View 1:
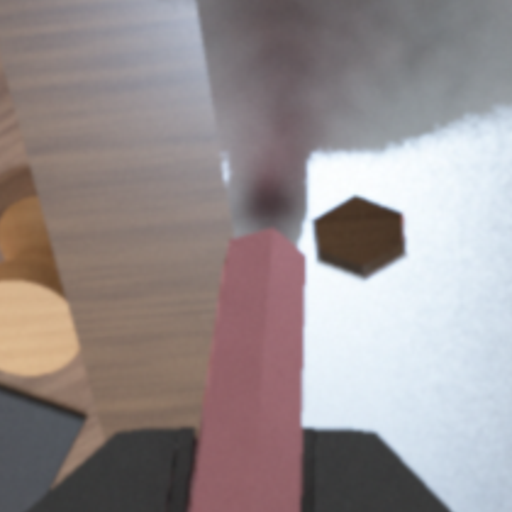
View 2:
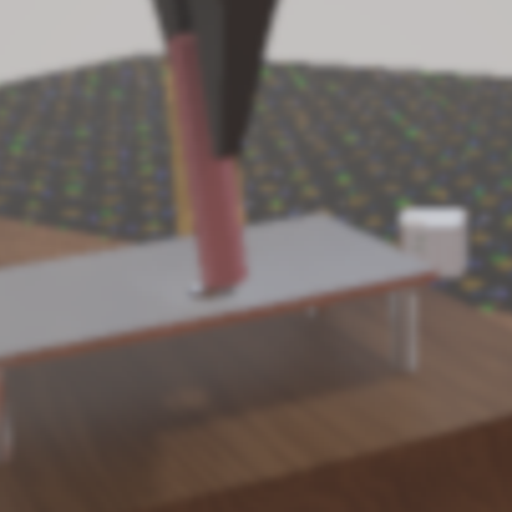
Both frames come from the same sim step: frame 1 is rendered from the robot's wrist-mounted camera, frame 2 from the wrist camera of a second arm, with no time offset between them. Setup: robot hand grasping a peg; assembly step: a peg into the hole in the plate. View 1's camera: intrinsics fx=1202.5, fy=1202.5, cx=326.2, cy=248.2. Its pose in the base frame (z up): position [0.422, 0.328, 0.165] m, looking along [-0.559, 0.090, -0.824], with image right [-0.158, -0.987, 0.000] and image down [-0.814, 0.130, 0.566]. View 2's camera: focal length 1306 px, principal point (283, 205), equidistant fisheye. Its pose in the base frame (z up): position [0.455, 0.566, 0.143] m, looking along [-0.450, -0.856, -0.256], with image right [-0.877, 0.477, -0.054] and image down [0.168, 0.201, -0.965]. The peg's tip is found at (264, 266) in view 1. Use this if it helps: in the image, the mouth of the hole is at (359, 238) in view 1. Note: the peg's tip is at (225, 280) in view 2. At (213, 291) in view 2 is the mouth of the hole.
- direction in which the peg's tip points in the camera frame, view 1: [0.00, -0.51, 0.86]
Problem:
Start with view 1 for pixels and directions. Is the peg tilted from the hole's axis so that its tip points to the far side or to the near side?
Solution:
far side
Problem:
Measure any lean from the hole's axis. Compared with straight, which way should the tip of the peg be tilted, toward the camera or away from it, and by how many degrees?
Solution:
Toward the camera, 4°
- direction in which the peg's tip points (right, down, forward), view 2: [0.12, 0.95, 0.28]
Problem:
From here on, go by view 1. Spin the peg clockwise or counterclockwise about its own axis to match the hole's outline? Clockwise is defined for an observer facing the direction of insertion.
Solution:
counterclockwise
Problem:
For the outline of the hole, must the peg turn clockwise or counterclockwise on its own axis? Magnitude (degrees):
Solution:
18° counterclockwise
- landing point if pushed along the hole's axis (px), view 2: (227, 305)
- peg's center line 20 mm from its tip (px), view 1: (253, 384)
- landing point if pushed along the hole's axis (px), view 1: (266, 238)
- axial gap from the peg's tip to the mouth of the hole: 5 mm
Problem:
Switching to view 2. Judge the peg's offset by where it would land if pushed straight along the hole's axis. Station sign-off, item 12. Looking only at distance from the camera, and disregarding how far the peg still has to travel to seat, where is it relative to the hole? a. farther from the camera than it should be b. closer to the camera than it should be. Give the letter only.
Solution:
b
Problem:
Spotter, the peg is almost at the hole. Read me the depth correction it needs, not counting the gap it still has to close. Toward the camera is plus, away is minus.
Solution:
-10 mm
